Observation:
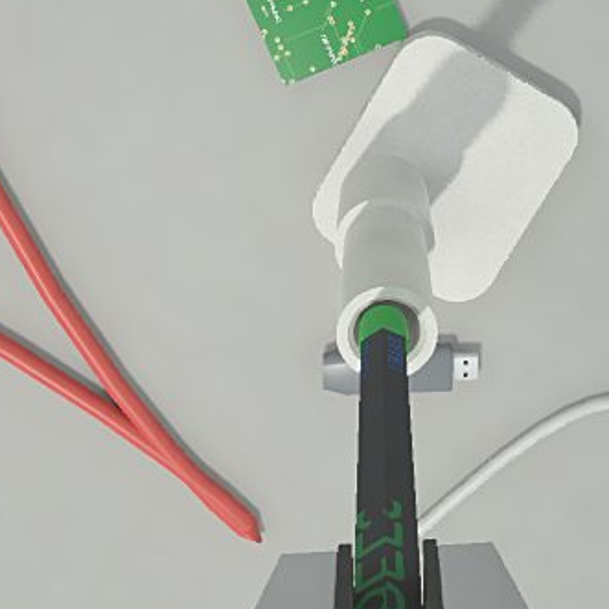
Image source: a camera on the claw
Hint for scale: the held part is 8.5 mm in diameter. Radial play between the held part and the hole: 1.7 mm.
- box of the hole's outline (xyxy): [353, 302, 420, 364]
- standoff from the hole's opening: 0 mm
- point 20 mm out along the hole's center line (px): (388, 392)
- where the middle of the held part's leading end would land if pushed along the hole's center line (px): (383, 324)
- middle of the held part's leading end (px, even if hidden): (383, 325)
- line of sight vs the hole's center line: 27°
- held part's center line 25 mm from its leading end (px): (385, 400)
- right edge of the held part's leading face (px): (401, 324)

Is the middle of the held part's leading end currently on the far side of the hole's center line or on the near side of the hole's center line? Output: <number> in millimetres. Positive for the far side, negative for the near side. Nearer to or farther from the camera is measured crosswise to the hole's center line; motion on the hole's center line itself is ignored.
-2

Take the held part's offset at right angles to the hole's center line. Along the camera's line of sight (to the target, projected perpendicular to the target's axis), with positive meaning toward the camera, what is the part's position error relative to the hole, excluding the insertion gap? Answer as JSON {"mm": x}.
{"mm": 2}
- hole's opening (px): (387, 333)
